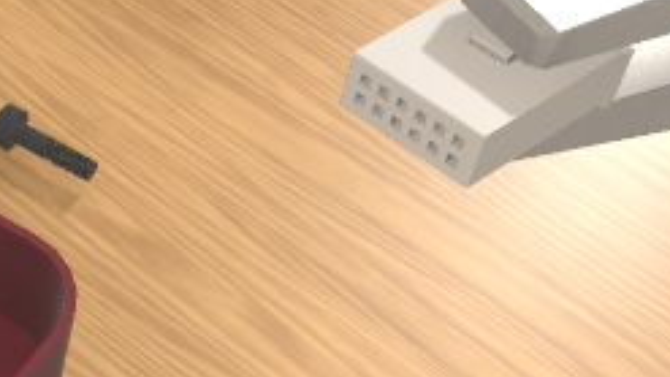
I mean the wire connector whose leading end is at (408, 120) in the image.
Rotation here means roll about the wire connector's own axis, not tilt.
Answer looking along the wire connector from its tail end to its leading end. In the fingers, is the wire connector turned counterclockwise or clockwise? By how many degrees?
Clockwise, 5°
